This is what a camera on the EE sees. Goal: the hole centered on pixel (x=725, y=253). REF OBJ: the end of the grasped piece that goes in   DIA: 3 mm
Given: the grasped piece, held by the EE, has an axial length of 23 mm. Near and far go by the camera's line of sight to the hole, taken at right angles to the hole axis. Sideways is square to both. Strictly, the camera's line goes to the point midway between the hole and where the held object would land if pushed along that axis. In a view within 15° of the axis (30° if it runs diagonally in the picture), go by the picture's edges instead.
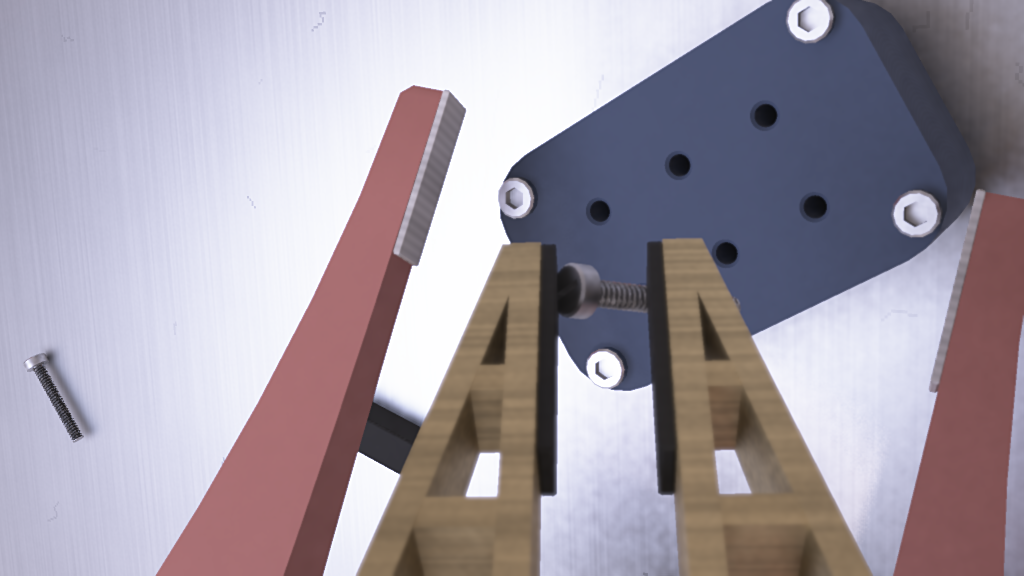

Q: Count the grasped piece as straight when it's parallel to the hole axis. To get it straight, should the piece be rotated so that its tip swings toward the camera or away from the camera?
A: Away from the camera
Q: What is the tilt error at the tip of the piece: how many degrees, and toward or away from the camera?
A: 21° toward the camera
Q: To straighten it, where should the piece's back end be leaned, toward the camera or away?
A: It should be leaned toward the camera.
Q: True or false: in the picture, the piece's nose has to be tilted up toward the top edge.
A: True
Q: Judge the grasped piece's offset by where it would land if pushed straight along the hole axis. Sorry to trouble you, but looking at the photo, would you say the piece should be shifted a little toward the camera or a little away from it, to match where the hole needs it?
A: away
